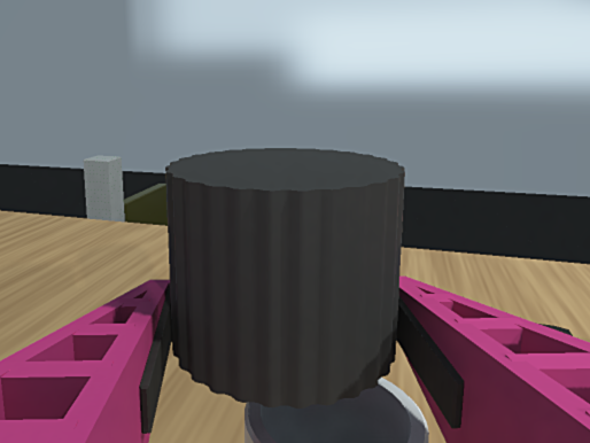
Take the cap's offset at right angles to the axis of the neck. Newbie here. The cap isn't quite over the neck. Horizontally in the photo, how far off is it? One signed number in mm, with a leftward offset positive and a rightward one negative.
+8.7 mm

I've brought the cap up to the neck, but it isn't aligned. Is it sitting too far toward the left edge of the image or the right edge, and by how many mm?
The left edge, 8.7 mm

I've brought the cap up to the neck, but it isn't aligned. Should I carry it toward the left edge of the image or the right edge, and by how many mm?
The right edge, 8.7 mm

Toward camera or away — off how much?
2.7 mm away from the camera.

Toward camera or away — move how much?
2.7 mm toward the camera.
